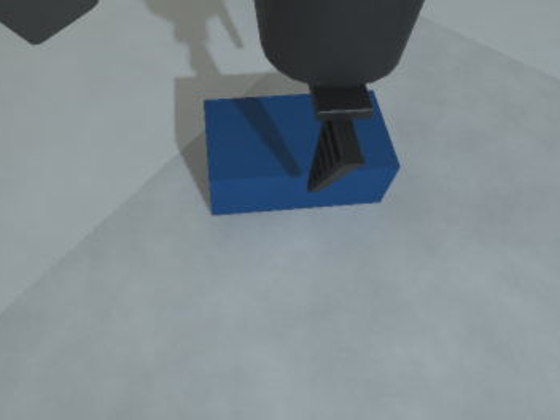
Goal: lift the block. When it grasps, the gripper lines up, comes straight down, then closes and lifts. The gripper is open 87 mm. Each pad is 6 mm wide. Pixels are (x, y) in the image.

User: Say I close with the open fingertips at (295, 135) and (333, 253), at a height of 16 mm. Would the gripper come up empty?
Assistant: Yes.
